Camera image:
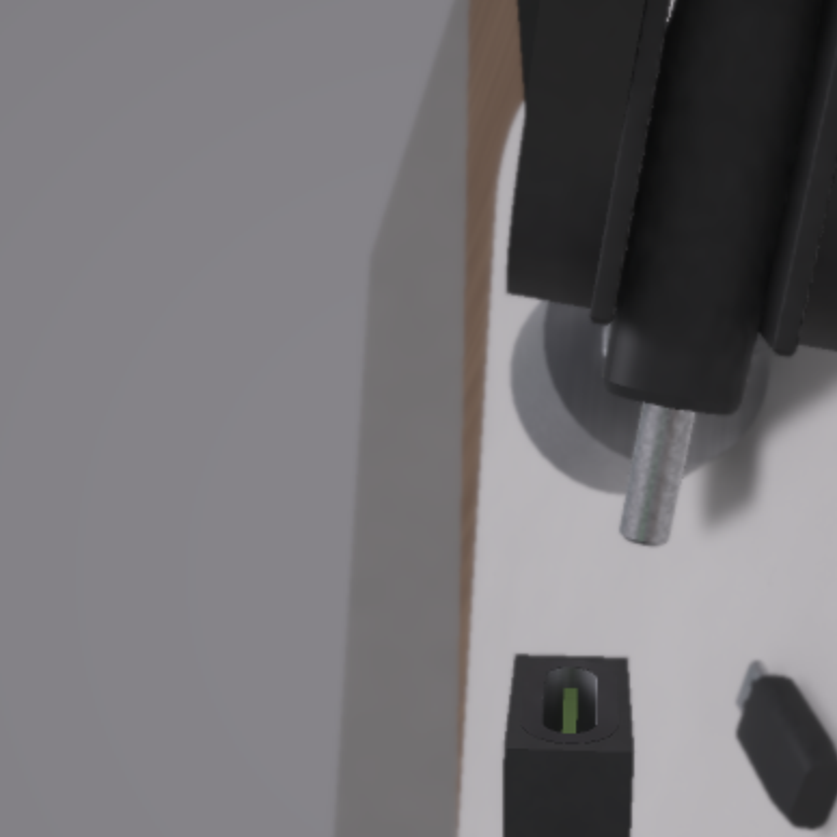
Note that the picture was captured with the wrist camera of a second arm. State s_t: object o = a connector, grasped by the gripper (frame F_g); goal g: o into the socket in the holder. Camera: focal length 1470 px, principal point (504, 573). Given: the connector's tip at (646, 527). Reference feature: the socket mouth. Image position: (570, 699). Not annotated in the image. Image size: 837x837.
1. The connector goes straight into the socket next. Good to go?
No. Tilt the connector's tail end 8° left and 4° closer to the camera, pivoting on its leading end. Roll it 6° counterclockwise, as seen from its tail end. Shift the connector 3.7 mm left and 3.4 mm farther from the camera. Then guide it straight in.
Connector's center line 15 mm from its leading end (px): (704, 226)
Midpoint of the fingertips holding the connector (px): (685, 320)
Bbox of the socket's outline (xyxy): [541, 668, 597, 734]
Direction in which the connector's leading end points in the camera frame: [-0.16, 0.95, 0.27]
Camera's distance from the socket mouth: 8.2 cm
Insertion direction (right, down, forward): [-0.01, 0.94, 0.34]
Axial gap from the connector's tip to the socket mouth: 11.3 mm
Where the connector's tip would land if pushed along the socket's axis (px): (637, 729)
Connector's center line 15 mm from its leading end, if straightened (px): (659, 224)
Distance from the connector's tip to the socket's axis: 5.0 mm
